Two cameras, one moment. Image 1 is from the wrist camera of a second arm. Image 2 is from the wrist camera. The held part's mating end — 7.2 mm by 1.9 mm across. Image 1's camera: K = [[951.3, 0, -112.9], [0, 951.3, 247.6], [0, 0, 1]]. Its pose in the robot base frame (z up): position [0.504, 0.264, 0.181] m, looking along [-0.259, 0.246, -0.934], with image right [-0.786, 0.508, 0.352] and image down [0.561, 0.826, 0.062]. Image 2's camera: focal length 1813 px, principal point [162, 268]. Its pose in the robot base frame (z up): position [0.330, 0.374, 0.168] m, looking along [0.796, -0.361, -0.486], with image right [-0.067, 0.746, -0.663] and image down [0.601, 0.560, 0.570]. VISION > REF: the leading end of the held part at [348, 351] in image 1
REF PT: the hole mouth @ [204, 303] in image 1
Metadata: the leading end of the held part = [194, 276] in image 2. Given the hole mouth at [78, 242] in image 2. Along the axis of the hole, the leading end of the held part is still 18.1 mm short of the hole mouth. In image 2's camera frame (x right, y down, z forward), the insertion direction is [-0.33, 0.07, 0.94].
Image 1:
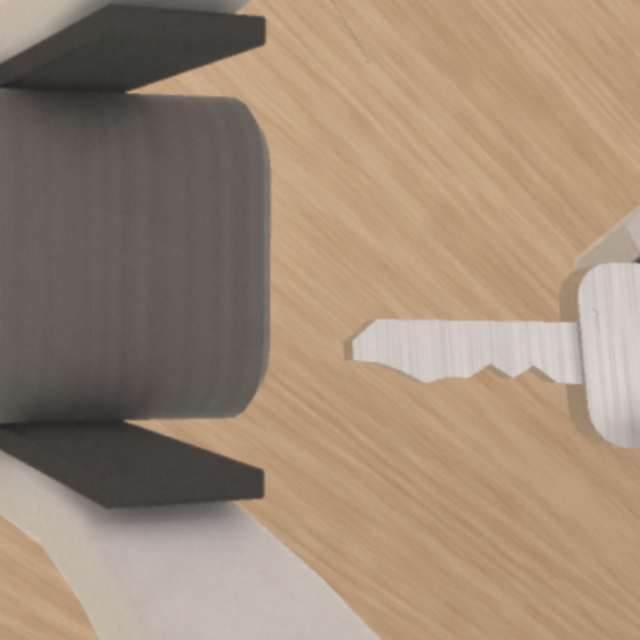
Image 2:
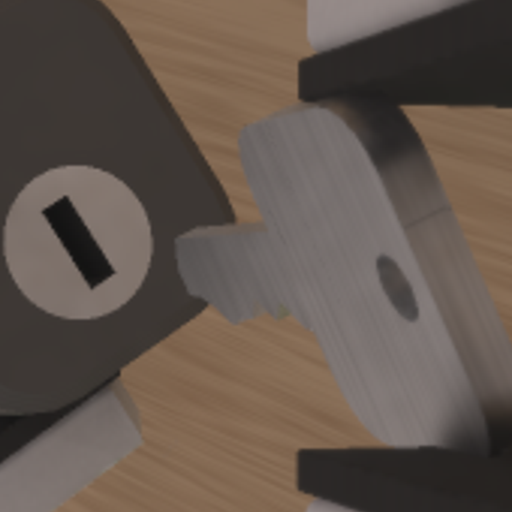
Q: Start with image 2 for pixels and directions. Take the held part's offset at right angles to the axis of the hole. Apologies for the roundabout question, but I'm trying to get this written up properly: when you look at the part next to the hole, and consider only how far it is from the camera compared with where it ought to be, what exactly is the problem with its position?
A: It's too far from the camera

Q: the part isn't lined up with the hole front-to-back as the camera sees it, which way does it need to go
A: forward, toward the camera

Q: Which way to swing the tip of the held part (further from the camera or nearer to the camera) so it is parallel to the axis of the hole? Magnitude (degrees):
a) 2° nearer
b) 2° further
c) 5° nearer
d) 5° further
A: c
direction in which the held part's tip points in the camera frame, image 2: [-0.26, 0.00, 0.97]
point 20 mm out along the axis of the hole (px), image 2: [154, 220]

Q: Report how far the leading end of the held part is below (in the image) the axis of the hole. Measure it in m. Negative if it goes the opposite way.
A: 0.0048

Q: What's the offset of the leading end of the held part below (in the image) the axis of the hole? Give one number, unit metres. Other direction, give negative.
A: 0.0048

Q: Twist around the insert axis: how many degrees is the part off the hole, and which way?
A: 8°, clockwise
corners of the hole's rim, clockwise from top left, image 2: [40, 211], [66, 194], [116, 273], [91, 290]
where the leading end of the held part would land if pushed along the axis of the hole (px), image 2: [122, 289]
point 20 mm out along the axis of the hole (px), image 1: [369, 303]
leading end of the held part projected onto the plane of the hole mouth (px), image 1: [199, 352]
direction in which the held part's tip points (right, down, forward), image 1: [-1.00, -0.02, -0.06]

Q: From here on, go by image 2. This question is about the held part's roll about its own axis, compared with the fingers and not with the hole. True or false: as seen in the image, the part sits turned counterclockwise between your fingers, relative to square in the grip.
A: True
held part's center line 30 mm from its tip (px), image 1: [599, 354]

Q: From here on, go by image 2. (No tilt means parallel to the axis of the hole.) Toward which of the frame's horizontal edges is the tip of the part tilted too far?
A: Toward the top edge

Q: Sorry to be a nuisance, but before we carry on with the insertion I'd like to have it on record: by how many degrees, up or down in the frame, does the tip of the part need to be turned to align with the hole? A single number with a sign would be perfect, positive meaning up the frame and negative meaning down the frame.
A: -3°

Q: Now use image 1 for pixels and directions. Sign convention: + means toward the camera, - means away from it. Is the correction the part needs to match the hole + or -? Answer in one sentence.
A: The correction is +.

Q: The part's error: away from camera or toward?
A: Away from the camera.
